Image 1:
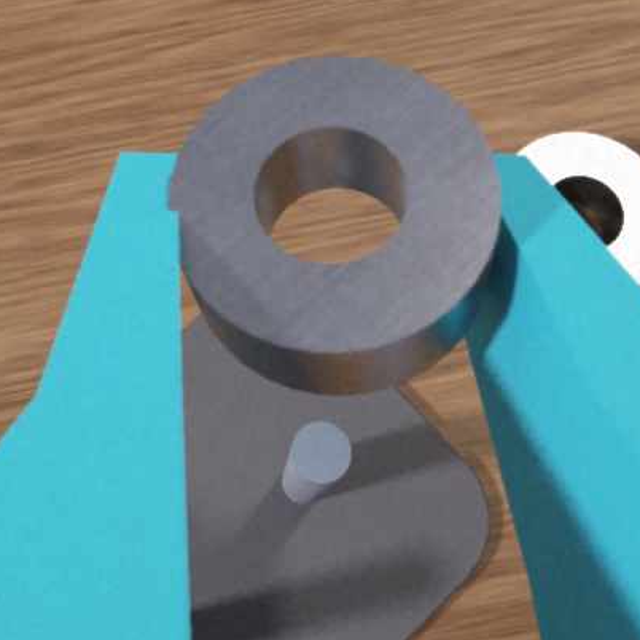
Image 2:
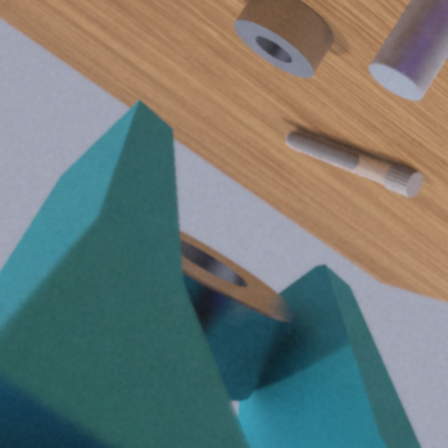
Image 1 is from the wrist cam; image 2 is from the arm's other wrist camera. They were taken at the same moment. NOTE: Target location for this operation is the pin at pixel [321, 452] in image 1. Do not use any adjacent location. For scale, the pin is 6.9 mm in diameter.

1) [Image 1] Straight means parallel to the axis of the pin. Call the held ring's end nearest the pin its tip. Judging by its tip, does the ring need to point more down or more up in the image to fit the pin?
up
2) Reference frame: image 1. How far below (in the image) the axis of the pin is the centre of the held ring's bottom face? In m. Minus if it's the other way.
-0.0166
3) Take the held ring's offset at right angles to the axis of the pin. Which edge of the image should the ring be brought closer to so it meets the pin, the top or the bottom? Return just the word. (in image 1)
bottom
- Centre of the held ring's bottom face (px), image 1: (336, 249)
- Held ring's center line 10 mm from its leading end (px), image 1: (331, 203)
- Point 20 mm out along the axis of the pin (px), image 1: (332, 434)
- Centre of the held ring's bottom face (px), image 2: (203, 259)
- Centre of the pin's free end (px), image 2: (395, 82)
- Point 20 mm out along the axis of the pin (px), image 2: (299, 233)
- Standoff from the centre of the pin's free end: 0.0277 m
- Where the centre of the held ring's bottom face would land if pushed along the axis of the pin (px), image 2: (317, 78)
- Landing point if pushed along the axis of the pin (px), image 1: (321, 310)
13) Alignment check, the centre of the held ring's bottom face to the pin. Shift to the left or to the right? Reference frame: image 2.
Right
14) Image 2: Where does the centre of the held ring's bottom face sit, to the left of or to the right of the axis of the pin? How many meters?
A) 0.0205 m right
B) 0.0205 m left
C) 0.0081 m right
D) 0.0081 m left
D
